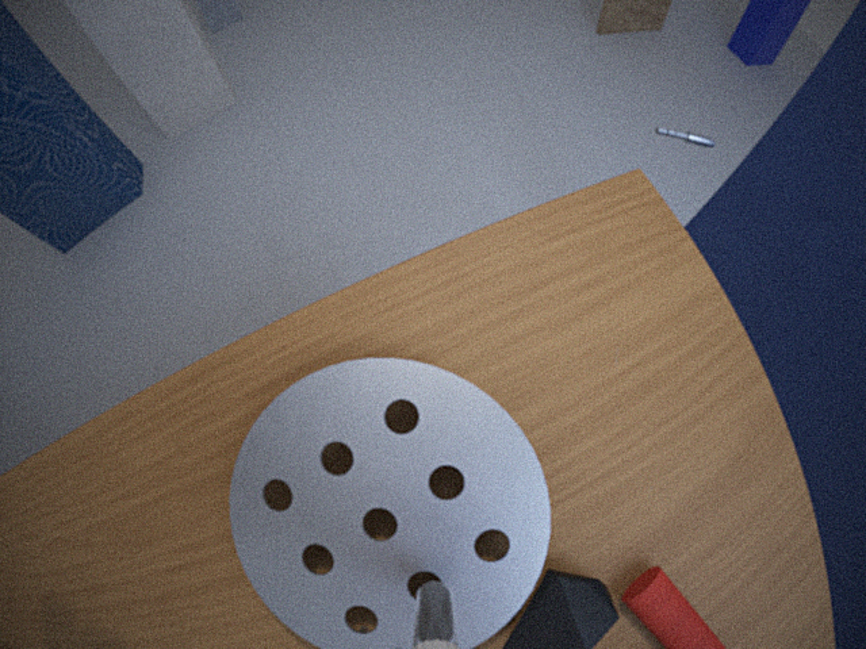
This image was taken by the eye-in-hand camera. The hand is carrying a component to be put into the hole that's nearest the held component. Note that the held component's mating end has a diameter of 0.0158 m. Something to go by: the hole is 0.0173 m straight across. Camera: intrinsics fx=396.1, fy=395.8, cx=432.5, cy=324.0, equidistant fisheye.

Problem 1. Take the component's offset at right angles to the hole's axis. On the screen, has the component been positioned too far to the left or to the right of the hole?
It has been positioned too far to the right.

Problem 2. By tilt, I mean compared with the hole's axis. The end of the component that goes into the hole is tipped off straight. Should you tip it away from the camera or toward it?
away

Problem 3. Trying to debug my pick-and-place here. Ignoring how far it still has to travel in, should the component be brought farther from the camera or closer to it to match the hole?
Farther

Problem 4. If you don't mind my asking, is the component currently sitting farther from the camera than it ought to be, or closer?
closer

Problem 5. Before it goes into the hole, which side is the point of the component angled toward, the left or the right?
It's angled toward the left.

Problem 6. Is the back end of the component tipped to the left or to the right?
right
